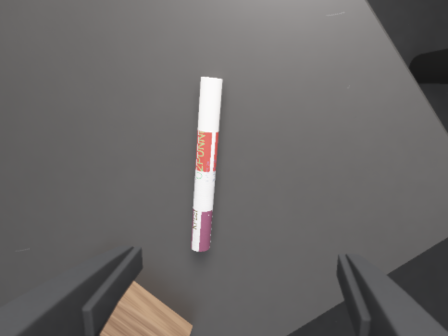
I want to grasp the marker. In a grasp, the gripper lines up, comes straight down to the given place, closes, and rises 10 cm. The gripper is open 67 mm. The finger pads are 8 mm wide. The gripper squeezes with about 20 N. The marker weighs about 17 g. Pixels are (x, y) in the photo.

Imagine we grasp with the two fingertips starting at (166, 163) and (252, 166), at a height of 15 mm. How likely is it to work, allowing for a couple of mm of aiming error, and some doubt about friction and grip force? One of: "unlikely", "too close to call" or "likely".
unlikely
